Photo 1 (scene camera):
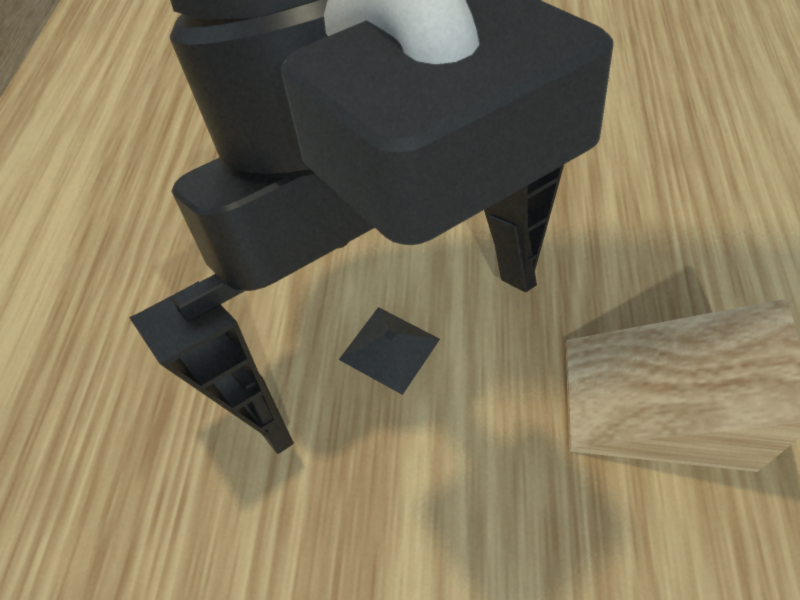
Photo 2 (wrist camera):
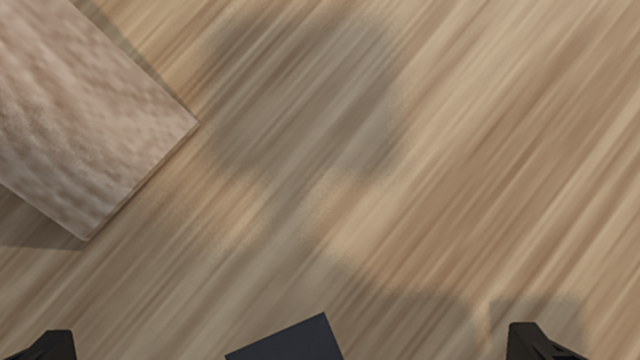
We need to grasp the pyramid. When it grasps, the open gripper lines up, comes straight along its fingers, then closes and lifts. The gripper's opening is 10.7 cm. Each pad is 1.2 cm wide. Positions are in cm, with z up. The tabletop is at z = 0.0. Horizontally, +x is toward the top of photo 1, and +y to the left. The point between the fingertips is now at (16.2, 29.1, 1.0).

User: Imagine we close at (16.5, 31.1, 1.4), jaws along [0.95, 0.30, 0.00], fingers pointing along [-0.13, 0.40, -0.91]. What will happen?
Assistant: The fingers miss it, and close on air.
